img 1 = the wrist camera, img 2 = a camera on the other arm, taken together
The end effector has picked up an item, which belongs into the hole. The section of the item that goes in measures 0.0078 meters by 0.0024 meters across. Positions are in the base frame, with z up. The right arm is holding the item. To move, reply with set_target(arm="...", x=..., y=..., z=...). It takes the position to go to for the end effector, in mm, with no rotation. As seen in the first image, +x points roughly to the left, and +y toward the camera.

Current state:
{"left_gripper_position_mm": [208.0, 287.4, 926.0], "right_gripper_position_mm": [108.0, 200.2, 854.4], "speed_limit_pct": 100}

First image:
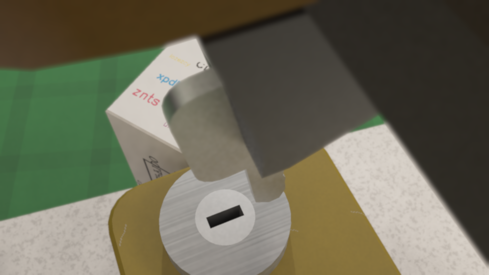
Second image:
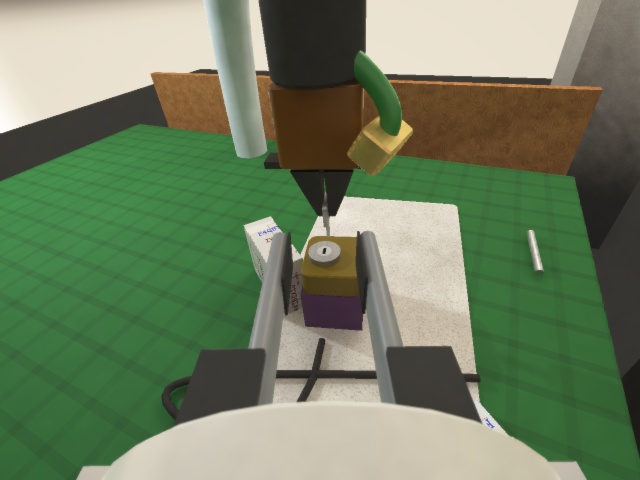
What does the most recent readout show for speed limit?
100%
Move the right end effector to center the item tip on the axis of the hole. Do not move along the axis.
set_target(arm="right", x=118.0, y=202.5, z=854.4)
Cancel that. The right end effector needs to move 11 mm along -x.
set_target(arm="right", x=97.0, y=200.2, z=854.4)
